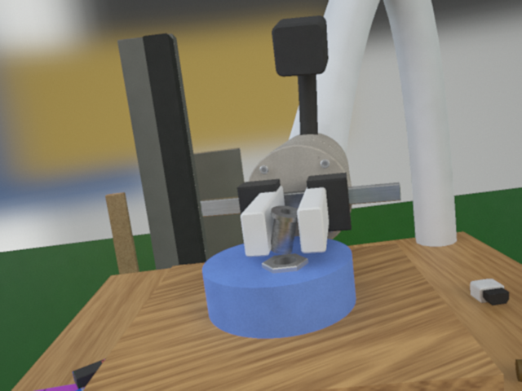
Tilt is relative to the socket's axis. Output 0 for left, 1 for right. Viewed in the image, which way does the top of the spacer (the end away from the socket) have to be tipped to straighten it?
0
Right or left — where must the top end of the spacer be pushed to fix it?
It must be pushed to the left.
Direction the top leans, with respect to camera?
Toward the camera.
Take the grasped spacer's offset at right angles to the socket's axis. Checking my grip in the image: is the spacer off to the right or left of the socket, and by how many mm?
Left, 1 mm
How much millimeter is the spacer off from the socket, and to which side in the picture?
1 mm to the left
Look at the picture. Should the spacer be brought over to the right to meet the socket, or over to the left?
right
